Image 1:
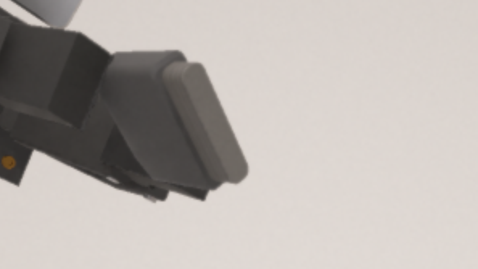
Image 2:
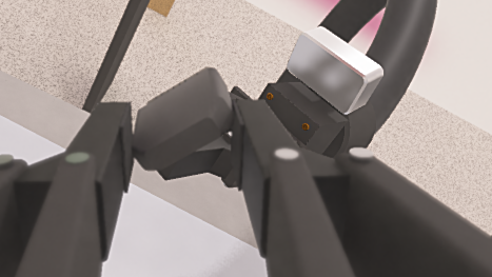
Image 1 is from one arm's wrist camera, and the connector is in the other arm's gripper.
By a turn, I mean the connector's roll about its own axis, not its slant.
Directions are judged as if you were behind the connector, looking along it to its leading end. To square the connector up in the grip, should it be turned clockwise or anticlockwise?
clockwise
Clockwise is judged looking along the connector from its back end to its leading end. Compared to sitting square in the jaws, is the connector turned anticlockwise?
yes
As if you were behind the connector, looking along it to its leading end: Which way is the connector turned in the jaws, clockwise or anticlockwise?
anticlockwise
